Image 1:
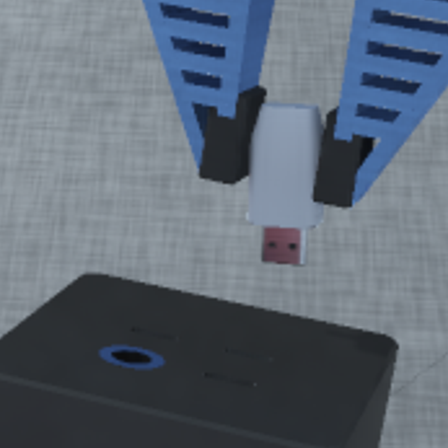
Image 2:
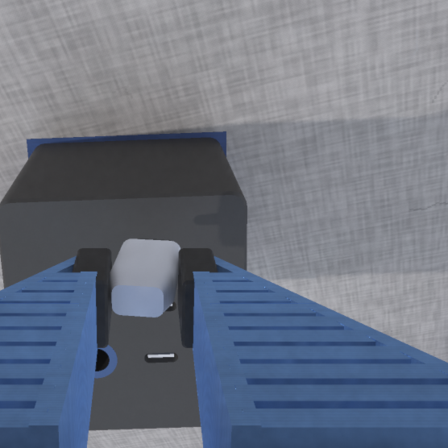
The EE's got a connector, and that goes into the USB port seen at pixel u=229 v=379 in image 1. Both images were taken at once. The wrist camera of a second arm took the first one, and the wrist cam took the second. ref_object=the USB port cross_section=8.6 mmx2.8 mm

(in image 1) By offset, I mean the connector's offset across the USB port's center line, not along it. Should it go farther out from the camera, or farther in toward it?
Farther in toward the camera, 35.7 mm.

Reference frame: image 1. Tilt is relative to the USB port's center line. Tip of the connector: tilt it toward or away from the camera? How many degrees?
Away, 3°

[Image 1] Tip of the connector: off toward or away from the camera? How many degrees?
Toward, 3°

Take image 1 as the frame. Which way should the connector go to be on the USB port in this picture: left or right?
left

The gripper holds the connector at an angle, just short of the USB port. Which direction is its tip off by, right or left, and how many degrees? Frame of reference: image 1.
Right, 7 degrees

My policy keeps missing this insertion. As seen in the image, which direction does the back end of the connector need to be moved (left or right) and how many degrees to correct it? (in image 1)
Right, 7 degrees
